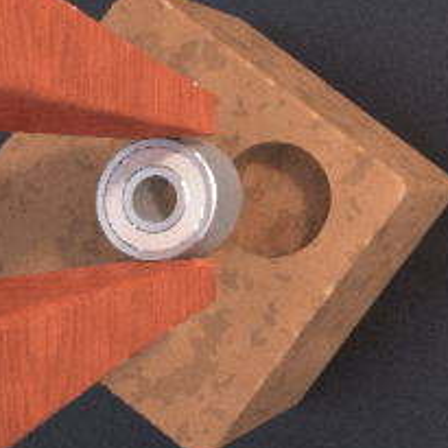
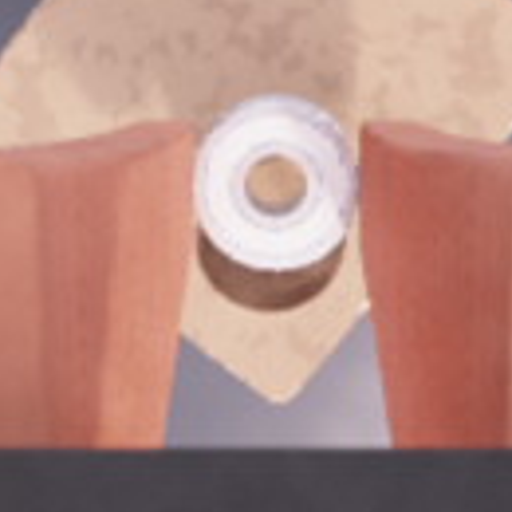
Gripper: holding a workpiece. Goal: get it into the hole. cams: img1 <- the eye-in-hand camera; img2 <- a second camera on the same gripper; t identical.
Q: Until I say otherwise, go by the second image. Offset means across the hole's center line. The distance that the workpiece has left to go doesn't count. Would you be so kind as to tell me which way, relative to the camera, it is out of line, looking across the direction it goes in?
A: Toward the camera
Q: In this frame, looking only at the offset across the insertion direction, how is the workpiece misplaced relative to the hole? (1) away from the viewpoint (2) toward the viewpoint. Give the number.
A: 2
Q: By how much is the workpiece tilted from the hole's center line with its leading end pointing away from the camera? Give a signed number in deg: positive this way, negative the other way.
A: 3
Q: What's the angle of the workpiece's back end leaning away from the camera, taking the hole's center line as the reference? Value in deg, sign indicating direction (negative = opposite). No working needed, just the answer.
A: -3
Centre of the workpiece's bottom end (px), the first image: x=184, y=198
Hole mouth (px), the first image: x=273, y=199
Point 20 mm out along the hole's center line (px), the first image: x=203, y=202
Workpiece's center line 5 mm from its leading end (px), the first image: x=163, y=198
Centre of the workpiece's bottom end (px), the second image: x=275, y=173
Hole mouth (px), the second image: x=270, y=239
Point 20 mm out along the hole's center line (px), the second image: x=269, y=299
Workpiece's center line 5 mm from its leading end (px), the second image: x=275, y=182
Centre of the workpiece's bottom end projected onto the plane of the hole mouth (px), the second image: x=275, y=159
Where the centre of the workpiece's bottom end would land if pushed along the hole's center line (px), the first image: x=211, y=197
